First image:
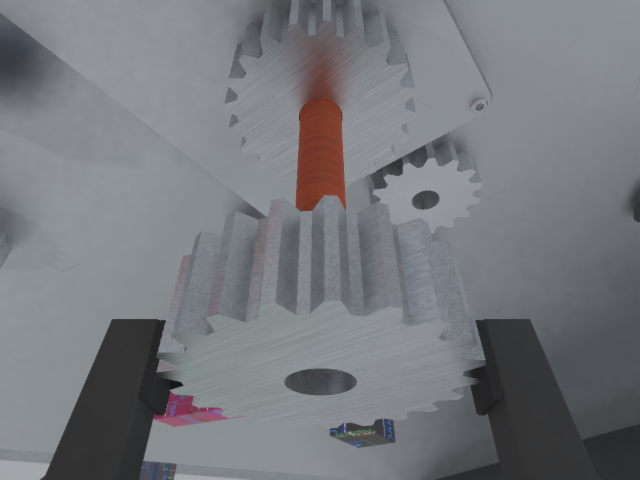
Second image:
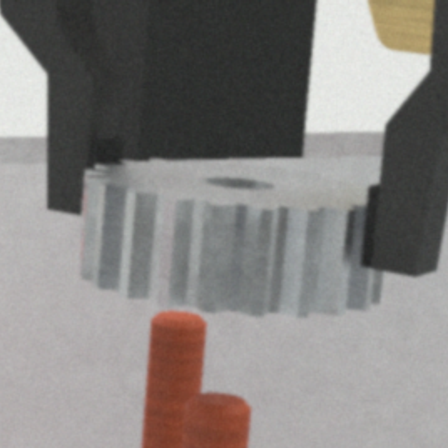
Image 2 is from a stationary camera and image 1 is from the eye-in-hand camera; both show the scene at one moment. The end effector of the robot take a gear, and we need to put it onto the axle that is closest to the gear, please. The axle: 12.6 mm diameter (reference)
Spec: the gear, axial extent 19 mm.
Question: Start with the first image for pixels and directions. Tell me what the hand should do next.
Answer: It's lined up and straight, so slide it straight on.
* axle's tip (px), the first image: [320, 213]
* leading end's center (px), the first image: [320, 292]
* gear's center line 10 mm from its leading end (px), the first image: [320, 335]
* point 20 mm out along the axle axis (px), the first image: [320, 282]
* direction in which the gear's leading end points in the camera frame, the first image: [0.00, -0.77, 0.64]
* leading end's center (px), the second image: [229, 284]
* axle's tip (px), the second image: [219, 398]
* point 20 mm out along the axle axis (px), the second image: [228, 297]
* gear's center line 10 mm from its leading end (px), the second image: [234, 232]
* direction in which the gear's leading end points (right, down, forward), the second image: [-0.08, 0.97, 0.24]
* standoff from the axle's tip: 2.3 cm
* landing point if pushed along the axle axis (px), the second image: [220, 398]
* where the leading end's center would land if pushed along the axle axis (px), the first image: [320, 213]
